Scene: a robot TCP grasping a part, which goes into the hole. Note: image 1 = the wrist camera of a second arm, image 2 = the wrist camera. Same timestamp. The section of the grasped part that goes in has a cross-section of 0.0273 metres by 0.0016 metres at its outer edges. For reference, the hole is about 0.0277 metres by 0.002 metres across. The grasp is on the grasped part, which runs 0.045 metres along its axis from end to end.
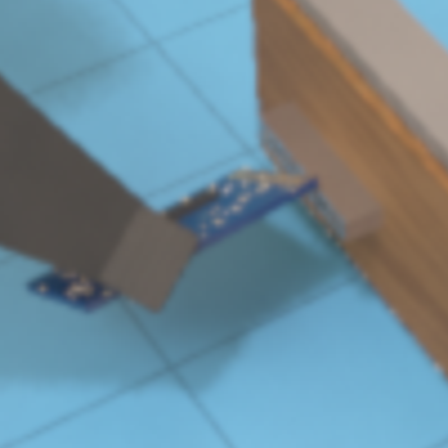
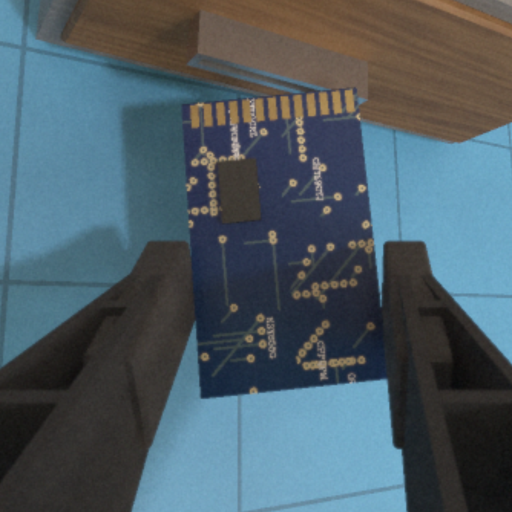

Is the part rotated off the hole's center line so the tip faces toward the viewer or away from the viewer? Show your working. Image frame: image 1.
If it were straight, the part would be seen about 71° from end-on
It's seen about 67° from end-on
Its tail end leans 71 - 67 = 4° toward the viewer, so its tip points away from the viewer
Answer: away

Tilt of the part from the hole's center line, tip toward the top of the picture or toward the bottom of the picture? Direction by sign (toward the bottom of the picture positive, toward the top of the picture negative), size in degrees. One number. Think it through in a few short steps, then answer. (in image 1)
Tip at (279, 175)
30 mm back along its center line: (130, 257)
If it were straight, that would be at (118, 241)
The difference has a component of 18.5 px toward the bottom of the picture
At about 6.14 px/mm, that's 18.5 / 6.14 = 3.0 mm
Its tail end leans asin(3.0 / 30) = 6° that way, so its tip points toward the top of the picture
Answer: -6

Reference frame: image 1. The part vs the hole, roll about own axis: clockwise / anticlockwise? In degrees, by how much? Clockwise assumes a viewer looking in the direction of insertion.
34° anticlockwise

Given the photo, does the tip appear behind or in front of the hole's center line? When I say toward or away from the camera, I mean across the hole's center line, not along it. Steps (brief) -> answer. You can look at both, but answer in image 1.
Image 1: tip at (279, 175), hole at (300, 177)
Image 2: tip at (269, 97), hole at (282, 83)
Let g be the gap along the axis, d the offset away from image 1's camera, and s the offset downward in image 1
s ≈ -1.6 mm
In image 1 it looks 3.2 mm out along the axis: 0.94 g + 0.33 d = 3.2
In image 2 it looks -1.9 mm across the axis (right is positive): -0.94 d + 0.34 s = -1.9
Solving: g = 2.9 mm, d = 1.4 mm
Answer: behind

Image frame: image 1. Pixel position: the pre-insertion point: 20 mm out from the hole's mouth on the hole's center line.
(194, 220)

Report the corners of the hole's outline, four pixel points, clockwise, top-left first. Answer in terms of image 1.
(260, 124), (341, 223), (341, 232), (261, 133)

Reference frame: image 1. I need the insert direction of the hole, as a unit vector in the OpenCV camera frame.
[0.86, -0.36, 0.36]

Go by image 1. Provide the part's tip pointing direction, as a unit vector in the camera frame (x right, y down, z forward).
[0.79, -0.44, 0.43]

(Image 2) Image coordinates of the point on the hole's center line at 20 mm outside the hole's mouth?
(279, 204)

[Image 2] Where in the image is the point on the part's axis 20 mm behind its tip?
(280, 222)

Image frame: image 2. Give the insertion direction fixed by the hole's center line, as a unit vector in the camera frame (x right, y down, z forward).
[0.00, -0.97, 0.25]

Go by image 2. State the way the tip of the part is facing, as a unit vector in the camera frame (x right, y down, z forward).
[-0.10, -0.98, 0.17]

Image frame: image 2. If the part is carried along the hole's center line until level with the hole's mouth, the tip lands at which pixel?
(270, 80)

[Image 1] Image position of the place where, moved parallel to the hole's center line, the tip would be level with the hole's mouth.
(294, 169)

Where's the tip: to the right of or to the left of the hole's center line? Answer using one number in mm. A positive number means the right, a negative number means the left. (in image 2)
-2.0

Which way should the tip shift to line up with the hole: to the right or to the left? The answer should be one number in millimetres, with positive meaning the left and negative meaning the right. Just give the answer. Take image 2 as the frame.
-2.0
